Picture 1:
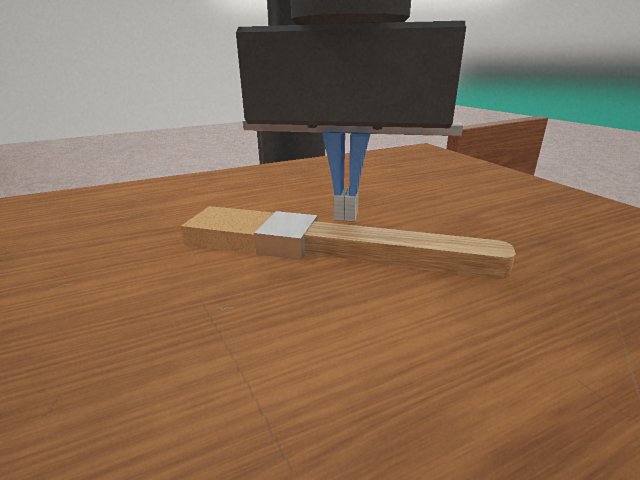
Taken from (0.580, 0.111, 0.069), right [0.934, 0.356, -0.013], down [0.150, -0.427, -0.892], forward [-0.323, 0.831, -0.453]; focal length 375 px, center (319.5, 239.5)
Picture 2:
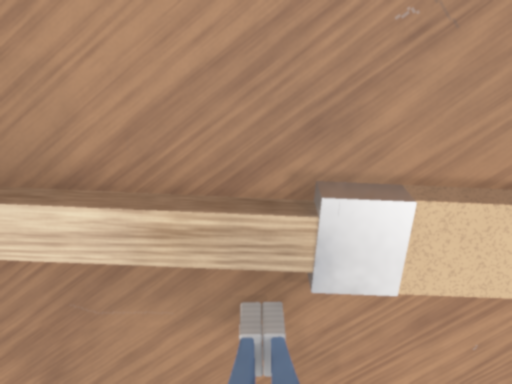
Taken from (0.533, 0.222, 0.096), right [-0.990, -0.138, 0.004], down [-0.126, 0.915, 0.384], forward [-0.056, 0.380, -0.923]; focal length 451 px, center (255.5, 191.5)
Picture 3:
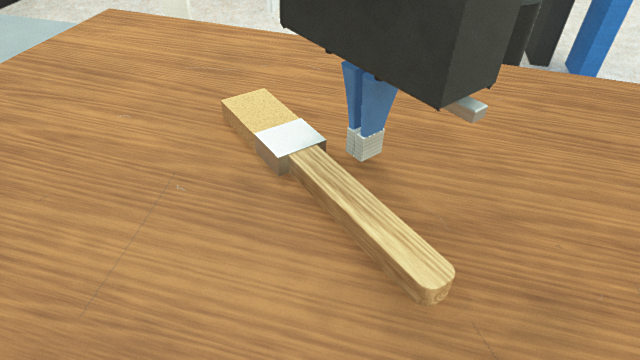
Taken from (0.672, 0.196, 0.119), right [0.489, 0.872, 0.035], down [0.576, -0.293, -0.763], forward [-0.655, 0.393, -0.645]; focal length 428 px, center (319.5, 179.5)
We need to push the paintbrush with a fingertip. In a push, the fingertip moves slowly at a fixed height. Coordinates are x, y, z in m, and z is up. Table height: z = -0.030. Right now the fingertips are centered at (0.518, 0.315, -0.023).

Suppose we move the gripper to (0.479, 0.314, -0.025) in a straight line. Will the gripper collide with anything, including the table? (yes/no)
no
